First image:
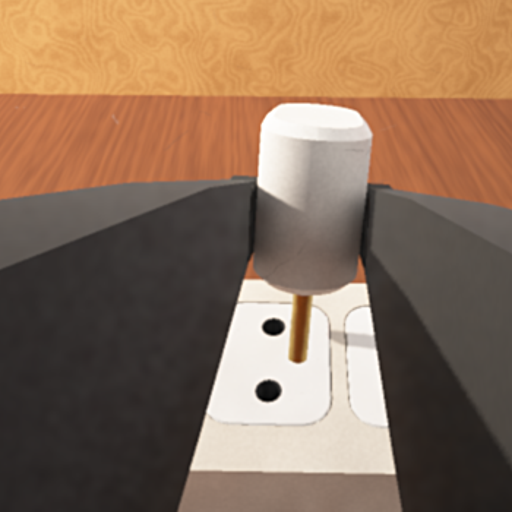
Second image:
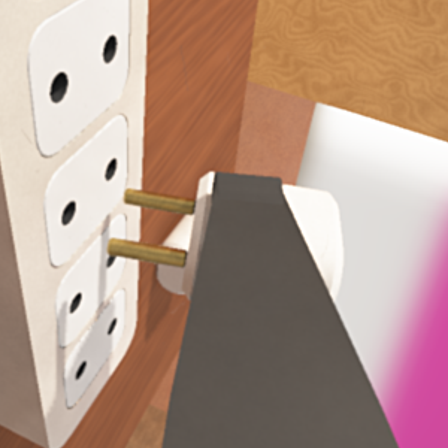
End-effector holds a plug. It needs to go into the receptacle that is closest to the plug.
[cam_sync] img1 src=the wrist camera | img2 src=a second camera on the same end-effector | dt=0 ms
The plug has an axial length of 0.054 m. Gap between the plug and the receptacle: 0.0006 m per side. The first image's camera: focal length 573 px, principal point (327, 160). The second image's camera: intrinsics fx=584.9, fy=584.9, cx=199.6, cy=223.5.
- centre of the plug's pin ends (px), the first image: (298, 337)
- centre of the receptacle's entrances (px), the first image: (271, 356)
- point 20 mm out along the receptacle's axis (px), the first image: (272, 297)
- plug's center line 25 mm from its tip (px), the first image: (307, 238)
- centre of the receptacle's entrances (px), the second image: (91, 190)
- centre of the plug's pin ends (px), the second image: (116, 219)
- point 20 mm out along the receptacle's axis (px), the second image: (164, 218)
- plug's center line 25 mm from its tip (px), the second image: (216, 236)
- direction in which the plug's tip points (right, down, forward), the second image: [-0.99, -0.17, -0.01]
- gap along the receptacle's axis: 7.1 mm
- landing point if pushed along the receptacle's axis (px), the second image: (92, 209)
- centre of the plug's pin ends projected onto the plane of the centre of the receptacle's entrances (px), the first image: (297, 357)
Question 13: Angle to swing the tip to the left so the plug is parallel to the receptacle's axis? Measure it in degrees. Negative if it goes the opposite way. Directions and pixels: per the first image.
-2
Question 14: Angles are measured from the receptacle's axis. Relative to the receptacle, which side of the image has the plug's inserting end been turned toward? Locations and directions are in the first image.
Left
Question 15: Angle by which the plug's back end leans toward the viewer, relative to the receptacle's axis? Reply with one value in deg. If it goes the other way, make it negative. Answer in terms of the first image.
-18
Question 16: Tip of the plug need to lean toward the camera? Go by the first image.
No
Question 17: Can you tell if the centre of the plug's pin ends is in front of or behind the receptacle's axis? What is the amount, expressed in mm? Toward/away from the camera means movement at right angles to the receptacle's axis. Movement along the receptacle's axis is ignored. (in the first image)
0.0 mm
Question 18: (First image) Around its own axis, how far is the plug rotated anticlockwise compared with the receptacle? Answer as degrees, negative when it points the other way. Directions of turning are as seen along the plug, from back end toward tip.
-2
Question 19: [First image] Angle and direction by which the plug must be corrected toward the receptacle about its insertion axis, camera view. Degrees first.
2° counterclockwise
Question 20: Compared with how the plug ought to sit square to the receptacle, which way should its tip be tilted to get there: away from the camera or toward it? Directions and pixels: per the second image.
Away from the camera
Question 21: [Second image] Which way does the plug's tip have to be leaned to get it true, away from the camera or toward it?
Away
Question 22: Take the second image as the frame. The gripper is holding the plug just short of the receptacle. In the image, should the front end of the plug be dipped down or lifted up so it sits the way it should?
up
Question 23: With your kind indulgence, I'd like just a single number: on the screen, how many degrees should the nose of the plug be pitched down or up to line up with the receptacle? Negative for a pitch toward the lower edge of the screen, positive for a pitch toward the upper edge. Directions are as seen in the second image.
+12°
